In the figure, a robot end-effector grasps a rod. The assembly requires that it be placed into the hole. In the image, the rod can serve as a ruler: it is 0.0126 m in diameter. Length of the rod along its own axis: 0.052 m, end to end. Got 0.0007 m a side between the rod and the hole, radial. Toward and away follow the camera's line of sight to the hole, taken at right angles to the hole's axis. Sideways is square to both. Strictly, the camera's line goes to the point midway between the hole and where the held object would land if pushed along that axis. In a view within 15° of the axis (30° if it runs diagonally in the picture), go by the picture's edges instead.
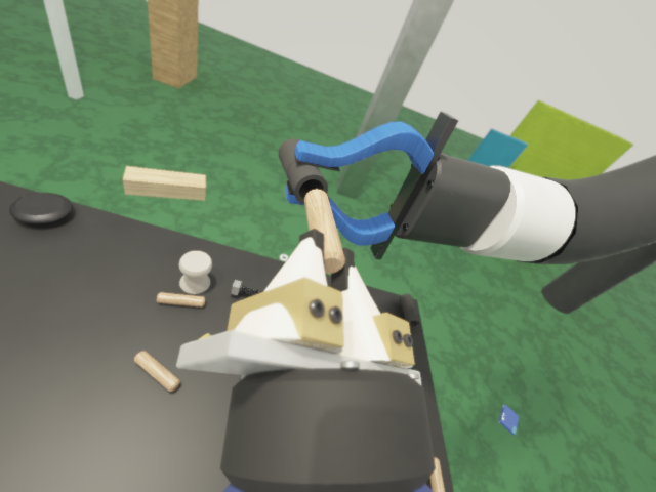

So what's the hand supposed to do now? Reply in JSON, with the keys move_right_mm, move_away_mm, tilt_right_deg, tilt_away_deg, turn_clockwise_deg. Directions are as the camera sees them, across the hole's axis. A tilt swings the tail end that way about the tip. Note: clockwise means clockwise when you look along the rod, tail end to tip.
{"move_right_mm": -0.3, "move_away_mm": 0.2, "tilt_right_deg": 8, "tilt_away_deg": 5, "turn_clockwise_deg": 0}
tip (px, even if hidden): (315, 197)
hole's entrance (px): (311, 190)
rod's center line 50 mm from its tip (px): (329, 262)
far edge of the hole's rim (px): (316, 199)
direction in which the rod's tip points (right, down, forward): [-0.15, -0.65, 0.74]
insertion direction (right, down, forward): [-0.30, -0.66, 0.69]
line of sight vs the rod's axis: 32 degrees

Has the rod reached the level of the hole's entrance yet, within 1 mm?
no
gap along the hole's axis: 8.0 mm
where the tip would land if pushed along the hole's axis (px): (311, 190)
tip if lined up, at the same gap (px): (315, 198)
